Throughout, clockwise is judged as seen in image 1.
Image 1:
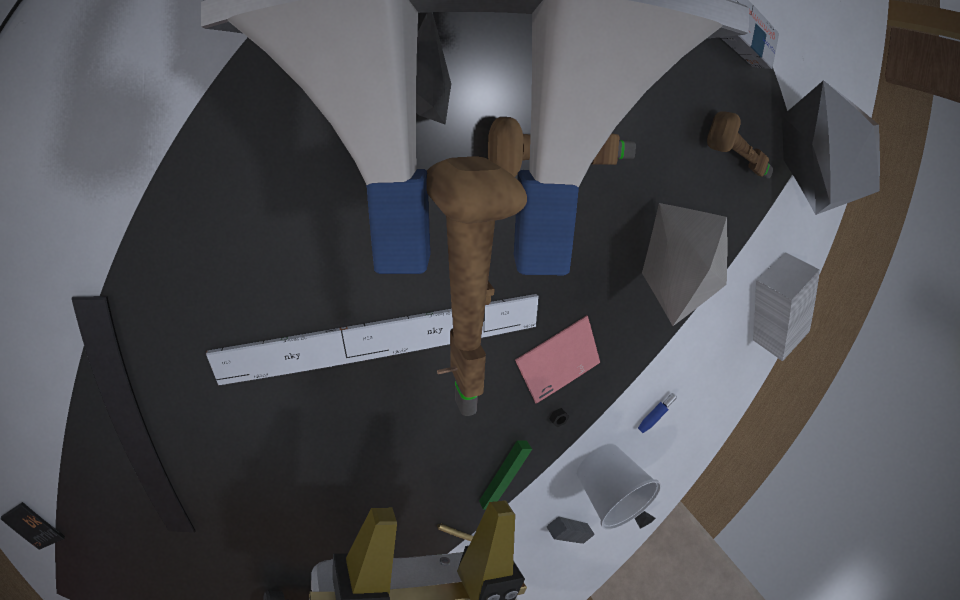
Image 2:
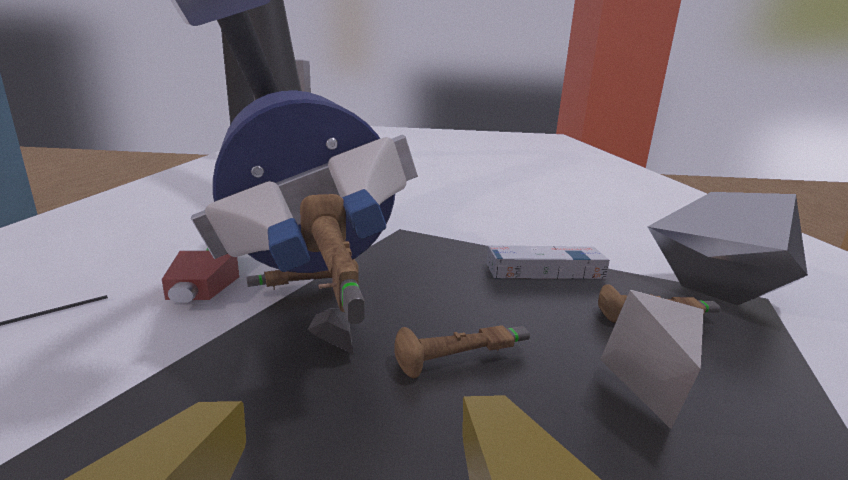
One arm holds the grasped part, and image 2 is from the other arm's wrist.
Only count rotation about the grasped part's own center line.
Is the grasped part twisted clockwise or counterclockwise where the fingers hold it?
counterclockwise

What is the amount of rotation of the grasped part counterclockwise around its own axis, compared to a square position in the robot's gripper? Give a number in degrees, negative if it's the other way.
20
